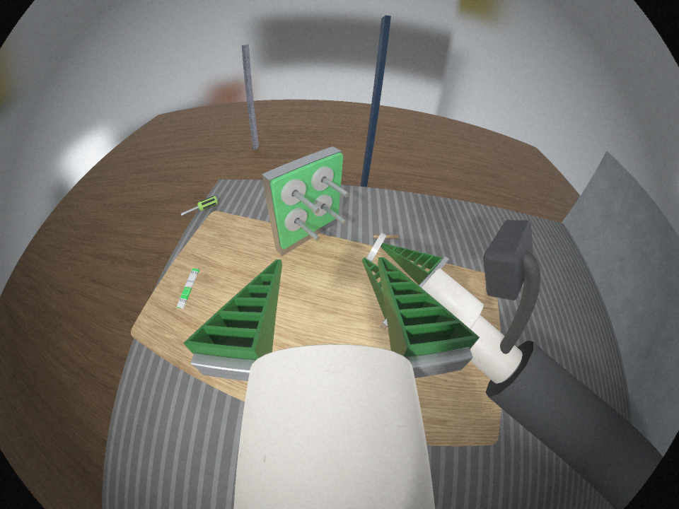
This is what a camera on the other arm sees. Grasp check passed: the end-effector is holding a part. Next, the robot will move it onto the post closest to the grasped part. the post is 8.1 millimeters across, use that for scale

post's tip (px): [317, 210]
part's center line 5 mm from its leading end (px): [376, 250]
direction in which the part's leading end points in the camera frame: [-0.85, -0.50, 0.17]
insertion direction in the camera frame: [-0.67, -0.59, 0.45]
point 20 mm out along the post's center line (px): [327, 218]
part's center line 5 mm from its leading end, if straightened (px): [376, 250]
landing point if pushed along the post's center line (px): [319, 206]
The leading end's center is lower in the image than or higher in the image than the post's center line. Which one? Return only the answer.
higher
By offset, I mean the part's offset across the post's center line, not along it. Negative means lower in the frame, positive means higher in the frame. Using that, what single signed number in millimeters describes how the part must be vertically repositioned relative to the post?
-7 mm
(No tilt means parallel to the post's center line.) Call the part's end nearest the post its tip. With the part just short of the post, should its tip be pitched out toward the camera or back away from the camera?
Back away from the camera
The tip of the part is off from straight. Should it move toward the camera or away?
away
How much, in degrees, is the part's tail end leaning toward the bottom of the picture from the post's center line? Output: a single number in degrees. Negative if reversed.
-9
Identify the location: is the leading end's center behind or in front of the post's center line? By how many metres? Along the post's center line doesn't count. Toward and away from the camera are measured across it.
Unclear from this view: probably between 0.009 m in front and 0.001 m behind. A closer look or another angle would help.
